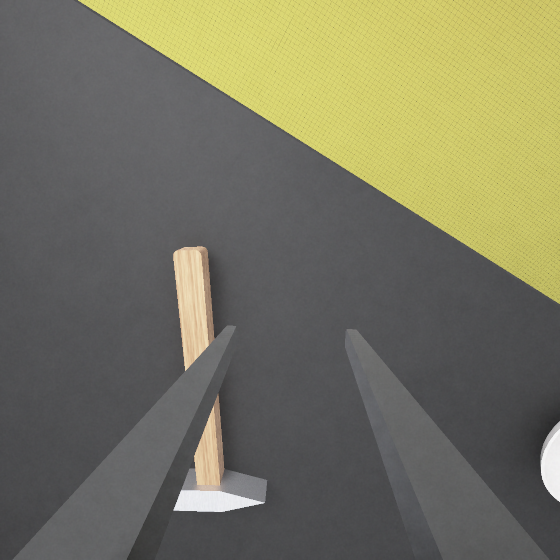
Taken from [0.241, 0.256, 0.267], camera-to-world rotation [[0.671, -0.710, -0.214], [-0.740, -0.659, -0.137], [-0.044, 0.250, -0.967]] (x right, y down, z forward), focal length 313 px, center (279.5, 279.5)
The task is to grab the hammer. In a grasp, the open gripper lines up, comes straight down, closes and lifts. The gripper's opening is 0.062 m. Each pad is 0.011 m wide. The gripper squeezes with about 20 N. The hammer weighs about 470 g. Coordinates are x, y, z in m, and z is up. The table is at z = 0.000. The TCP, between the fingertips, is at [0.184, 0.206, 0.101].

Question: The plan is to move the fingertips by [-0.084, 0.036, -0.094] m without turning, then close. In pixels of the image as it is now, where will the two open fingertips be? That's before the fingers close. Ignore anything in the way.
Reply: [166, 327] and [234, 329]

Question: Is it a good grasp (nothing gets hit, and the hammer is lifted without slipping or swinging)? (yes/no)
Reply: no

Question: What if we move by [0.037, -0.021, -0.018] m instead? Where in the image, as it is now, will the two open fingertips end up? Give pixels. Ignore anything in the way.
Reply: [307, 302] and [409, 305]

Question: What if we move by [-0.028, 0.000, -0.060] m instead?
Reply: [227, 326] and [307, 328]

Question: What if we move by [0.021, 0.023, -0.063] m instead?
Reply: [247, 260] and [330, 262]

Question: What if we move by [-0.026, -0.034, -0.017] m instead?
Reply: [255, 381] and [349, 385]

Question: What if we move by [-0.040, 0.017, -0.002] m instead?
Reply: [174, 359] and [276, 362]

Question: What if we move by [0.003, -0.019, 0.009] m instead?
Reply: [263, 360] and [376, 363]

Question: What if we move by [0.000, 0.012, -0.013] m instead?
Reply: [226, 312] and [328, 315]

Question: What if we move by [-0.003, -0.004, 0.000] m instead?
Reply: [239, 342] and [346, 345]
